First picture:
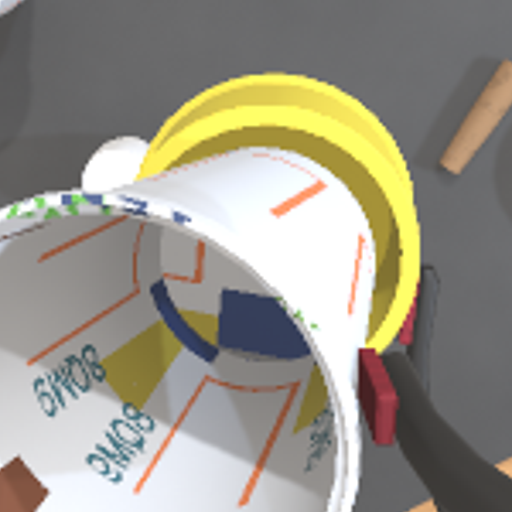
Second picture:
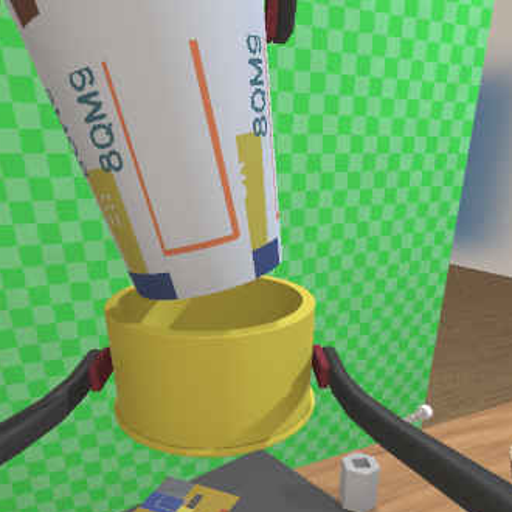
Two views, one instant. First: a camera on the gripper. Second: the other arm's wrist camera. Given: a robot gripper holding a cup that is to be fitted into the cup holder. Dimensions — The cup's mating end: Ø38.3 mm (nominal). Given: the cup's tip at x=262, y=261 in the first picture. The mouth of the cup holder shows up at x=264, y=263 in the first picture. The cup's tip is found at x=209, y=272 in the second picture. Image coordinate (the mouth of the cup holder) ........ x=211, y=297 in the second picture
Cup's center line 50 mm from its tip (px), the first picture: x=166, y=374
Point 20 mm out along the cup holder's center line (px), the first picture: x=259, y=300
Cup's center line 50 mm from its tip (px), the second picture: x=150, y=41
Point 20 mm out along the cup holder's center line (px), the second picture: x=207, y=217
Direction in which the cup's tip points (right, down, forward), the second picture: [0.21, 0.86, 0.46]
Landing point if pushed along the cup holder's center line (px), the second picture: x=210, y=295
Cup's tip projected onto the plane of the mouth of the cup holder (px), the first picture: x=264, y=251

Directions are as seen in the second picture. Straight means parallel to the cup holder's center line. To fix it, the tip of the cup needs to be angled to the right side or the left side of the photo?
It needs to be angled to the left side.

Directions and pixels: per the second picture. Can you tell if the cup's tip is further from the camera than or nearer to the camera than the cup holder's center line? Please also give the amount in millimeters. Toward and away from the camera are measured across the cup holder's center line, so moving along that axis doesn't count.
Further, 2.3 mm

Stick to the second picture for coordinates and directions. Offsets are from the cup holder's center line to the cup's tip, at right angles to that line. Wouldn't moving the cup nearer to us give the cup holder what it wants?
Yes

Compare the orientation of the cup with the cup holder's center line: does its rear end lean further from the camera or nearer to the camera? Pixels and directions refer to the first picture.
Further

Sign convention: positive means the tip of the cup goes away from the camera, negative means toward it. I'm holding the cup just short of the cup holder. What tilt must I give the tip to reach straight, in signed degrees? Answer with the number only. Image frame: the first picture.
2
